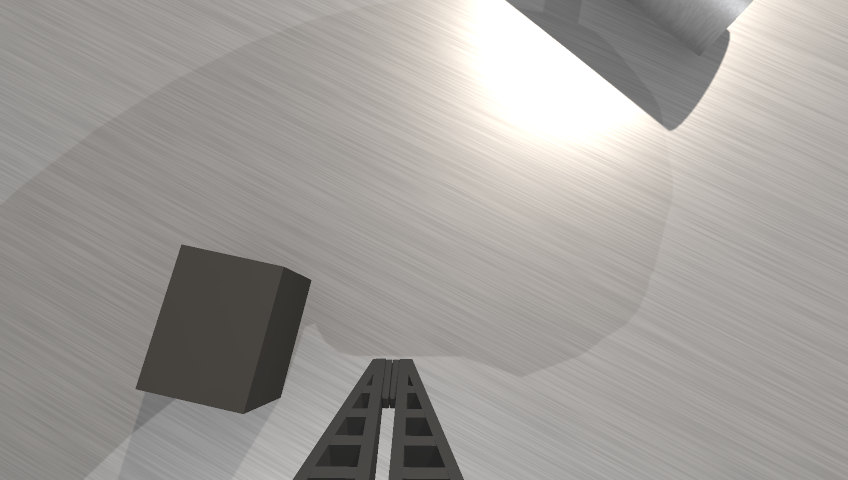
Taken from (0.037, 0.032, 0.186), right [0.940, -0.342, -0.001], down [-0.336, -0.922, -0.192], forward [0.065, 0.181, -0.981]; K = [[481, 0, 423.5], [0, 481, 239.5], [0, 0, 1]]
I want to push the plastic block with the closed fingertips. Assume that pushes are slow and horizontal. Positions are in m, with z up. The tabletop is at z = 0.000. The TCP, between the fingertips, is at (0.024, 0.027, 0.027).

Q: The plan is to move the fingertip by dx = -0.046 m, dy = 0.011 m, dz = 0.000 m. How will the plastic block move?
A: It slides, and turns clockwise by about 25° (seen from above).

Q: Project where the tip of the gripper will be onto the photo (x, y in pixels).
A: (245, 383)

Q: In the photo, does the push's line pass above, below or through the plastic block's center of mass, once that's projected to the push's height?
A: Below it

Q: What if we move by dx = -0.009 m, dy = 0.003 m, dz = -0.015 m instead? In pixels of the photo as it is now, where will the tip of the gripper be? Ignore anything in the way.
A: (369, 360)

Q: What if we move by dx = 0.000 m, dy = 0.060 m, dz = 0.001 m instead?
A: (334, 192)

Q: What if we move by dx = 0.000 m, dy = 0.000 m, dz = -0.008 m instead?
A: (394, 363)

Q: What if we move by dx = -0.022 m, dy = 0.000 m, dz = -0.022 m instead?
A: (338, 381)
